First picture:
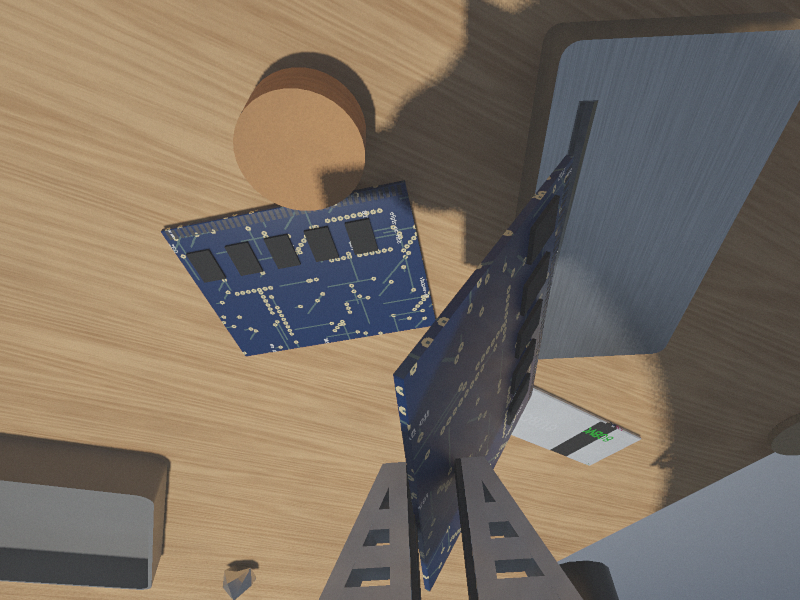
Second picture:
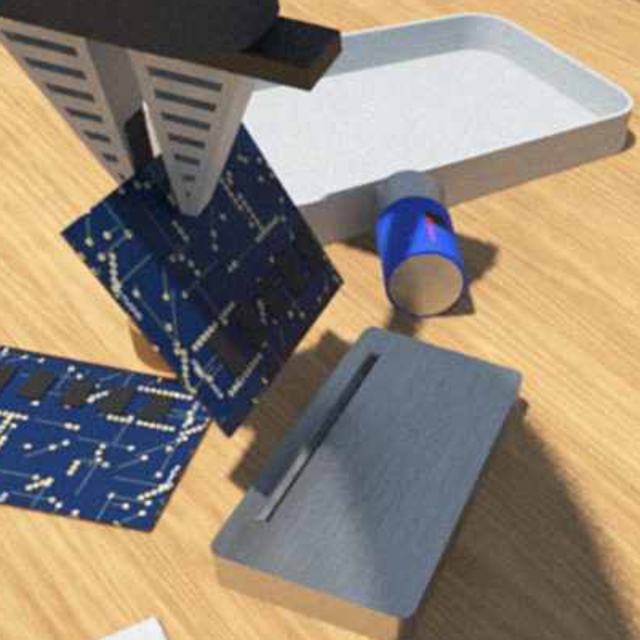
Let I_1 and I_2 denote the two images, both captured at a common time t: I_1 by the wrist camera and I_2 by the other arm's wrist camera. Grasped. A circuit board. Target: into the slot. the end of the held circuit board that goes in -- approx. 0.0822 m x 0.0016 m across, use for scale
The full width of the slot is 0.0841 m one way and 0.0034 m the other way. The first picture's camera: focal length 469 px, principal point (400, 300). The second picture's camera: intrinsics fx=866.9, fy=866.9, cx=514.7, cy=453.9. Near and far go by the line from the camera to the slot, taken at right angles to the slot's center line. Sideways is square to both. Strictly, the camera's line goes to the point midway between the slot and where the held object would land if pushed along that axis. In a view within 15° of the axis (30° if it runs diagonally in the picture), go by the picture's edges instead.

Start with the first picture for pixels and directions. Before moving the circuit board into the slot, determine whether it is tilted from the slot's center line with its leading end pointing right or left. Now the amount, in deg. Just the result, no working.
31° right

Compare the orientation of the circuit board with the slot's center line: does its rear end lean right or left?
left

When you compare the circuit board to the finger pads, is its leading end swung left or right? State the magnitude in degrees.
34° right

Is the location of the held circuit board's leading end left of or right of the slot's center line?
left

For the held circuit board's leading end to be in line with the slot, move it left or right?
right

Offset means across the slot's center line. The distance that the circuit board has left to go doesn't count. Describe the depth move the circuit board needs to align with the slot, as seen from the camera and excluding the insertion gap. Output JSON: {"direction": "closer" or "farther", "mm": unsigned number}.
{"direction": "farther", "mm": 5.8}

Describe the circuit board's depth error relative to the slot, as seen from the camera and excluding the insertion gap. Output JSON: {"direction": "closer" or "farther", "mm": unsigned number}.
{"direction": "closer", "mm": 5.8}

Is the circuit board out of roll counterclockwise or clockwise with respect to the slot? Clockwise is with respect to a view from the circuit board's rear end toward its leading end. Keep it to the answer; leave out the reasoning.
counterclockwise
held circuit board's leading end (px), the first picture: (545, 300)
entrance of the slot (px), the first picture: (555, 239)
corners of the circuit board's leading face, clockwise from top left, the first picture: (565, 162), (572, 164), (532, 390), (528, 388)
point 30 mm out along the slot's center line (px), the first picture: (586, 307)
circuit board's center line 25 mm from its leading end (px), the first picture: (507, 364)
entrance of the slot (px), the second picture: (324, 428)
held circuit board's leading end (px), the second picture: (292, 352)
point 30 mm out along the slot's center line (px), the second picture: (322, 359)
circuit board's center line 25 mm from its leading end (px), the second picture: (244, 285)
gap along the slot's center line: 28.0 mm
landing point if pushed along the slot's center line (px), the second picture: (296, 416)
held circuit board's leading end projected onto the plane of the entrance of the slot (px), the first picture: (522, 238)

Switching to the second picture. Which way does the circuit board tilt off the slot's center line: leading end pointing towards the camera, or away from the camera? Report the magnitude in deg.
18° towards

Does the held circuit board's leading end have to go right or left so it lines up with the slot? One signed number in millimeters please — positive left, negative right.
-8.8

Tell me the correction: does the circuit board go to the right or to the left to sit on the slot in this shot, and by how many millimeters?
To the right, 8.8 millimeters

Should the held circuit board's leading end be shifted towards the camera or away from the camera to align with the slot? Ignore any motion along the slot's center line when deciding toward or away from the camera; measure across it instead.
towards
